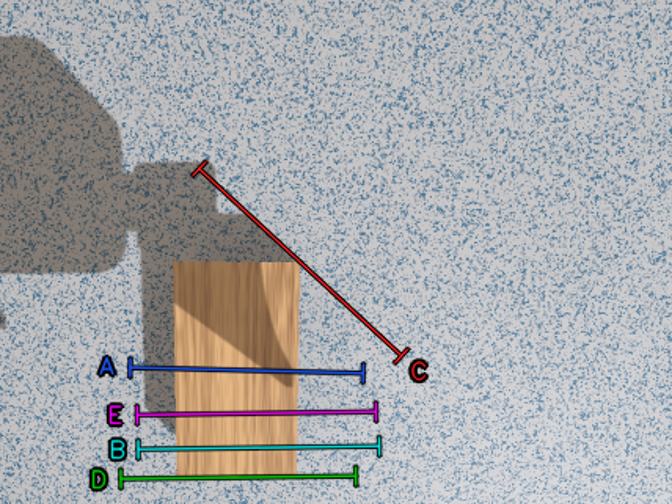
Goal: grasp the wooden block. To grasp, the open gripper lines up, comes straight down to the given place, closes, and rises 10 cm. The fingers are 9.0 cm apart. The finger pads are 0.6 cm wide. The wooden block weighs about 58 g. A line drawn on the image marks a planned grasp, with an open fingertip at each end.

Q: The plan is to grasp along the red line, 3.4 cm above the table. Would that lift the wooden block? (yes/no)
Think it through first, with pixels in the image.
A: Open fingertips: (199, 168) and (401, 355)
Way in: clear.
Between the pads: nothing. They close 0.5 cm short of it.
Answer: no
